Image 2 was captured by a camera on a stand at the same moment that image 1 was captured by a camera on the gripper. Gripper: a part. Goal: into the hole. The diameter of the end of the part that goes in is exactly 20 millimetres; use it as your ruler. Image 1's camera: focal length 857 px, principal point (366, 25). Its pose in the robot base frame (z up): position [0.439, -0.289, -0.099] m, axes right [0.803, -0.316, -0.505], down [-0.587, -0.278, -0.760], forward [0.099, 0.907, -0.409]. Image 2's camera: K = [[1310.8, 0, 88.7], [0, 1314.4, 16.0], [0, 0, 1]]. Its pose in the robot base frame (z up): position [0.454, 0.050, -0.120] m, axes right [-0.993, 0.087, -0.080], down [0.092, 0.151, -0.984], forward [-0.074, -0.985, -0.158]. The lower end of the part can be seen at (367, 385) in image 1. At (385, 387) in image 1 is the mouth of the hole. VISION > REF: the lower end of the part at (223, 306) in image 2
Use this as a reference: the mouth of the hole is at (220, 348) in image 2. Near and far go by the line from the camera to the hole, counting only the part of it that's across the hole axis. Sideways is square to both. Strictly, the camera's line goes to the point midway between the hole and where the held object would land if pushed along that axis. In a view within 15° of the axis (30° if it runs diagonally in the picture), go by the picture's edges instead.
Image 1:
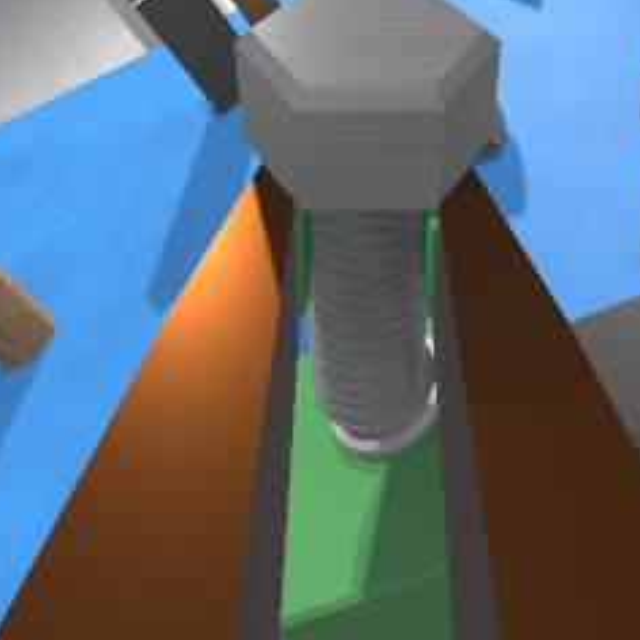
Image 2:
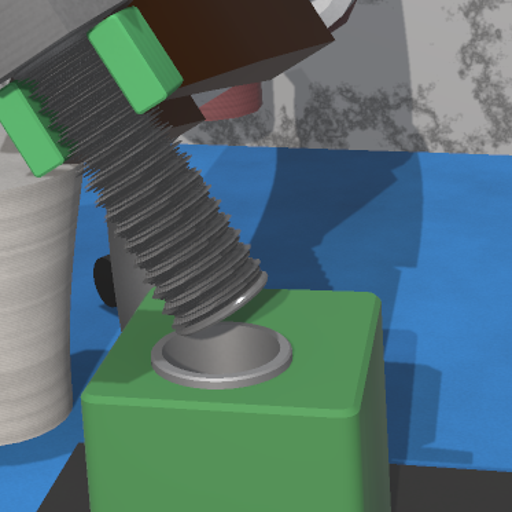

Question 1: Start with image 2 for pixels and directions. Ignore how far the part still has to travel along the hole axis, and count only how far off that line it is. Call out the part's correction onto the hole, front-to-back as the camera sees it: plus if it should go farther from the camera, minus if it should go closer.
-3.7 mm
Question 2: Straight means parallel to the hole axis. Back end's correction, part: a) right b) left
a
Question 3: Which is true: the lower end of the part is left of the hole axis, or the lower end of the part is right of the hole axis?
right
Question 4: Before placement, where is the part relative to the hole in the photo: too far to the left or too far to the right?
It's too far to the right.
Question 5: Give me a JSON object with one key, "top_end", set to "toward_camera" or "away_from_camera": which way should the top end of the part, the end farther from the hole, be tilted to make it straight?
{"top_end": "toward_camera"}
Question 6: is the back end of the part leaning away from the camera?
yes
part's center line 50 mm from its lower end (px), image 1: (367, 163)
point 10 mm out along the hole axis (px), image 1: (357, 354)
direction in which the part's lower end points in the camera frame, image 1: [0.00, 0.86, 0.50]
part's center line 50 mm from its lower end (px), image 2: (71, 69)
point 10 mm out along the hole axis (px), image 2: (217, 294)
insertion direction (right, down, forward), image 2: [0.08, 0.98, 0.16]
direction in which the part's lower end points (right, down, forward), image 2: [0.54, 0.84, -0.04]
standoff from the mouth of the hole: 6.2 mm
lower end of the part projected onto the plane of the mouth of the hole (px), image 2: (226, 339)
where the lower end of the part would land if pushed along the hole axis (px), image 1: (384, 405)
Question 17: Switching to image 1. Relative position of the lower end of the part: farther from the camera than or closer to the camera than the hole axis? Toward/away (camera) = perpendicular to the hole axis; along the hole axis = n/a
closer
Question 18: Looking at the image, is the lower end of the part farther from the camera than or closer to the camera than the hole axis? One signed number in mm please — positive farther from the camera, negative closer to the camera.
-3.1
